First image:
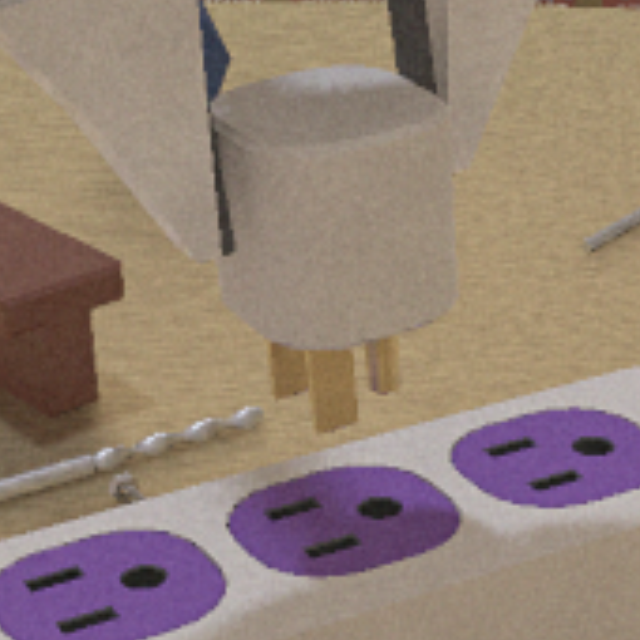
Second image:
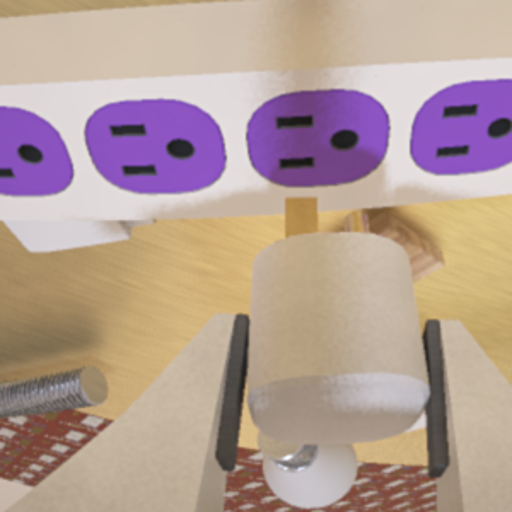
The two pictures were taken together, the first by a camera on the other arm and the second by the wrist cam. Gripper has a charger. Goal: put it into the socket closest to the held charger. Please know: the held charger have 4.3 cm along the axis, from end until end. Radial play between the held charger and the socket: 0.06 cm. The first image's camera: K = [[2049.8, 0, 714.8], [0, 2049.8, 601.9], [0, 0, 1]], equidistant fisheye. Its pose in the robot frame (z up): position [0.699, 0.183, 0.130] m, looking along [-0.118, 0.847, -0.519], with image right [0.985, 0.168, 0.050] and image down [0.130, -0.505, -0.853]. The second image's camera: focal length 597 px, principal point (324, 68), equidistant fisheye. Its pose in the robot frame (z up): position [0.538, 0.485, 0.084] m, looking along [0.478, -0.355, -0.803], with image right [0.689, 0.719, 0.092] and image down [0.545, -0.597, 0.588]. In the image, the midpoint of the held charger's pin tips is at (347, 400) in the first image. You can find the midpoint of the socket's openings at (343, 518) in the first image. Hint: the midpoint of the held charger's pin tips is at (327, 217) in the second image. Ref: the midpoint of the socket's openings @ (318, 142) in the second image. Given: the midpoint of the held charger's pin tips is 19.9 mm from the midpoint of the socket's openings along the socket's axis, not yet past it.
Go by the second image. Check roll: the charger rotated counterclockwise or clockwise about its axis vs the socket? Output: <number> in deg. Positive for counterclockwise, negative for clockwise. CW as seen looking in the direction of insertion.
0.0
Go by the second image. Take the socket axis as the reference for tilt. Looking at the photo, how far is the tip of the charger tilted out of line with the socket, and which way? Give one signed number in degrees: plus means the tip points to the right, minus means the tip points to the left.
3.0°
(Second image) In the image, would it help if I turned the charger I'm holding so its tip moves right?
No
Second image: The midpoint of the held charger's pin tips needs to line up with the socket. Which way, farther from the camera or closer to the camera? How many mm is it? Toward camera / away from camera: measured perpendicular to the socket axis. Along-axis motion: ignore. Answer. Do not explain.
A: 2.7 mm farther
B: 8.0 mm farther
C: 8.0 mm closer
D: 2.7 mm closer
D
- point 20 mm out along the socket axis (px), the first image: (338, 392)
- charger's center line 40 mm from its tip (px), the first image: (325, 127)
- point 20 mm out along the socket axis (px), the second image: (327, 209)
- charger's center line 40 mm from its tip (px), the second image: (337, 400)
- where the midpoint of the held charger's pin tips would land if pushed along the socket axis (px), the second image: (318, 150)
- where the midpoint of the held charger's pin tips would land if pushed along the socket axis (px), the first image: (352, 526)
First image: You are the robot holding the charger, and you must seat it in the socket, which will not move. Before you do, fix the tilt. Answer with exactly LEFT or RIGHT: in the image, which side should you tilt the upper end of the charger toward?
RIGHT
